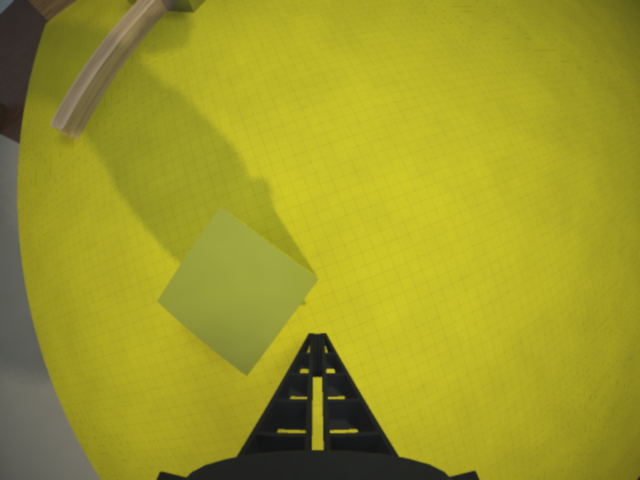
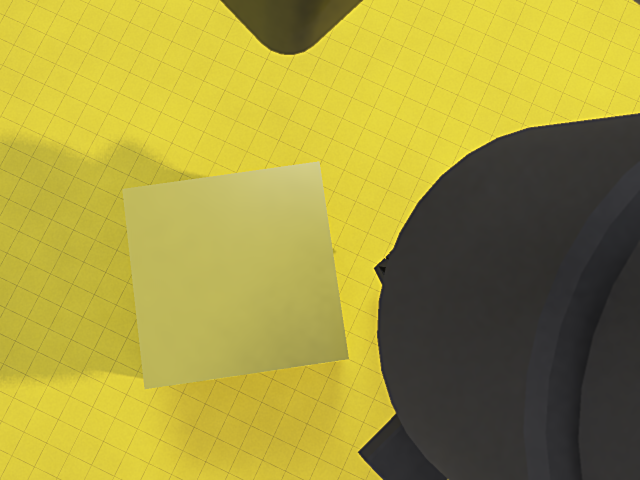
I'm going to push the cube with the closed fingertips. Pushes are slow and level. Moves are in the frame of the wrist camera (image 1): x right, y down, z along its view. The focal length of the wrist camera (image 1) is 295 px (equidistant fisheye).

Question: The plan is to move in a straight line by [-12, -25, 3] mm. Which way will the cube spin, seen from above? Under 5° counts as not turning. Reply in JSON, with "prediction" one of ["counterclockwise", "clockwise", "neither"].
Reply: {"prediction": "counterclockwise"}

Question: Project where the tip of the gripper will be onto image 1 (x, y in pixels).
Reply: [296, 291]

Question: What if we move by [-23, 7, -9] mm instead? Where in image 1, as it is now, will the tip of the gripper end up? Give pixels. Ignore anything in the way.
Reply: [273, 353]
